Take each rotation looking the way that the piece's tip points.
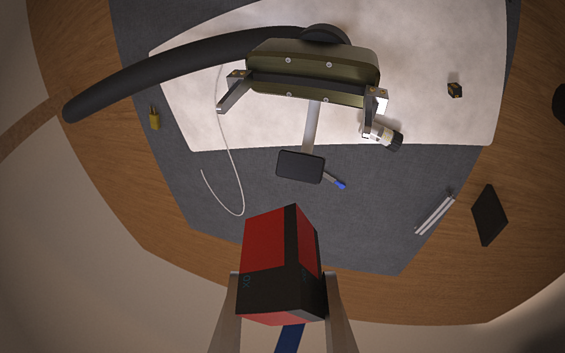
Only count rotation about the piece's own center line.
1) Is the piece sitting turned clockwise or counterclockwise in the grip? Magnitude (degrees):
Counterclockwise, 27.4°

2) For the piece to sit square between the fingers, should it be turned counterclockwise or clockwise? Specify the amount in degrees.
Clockwise, 27.4°
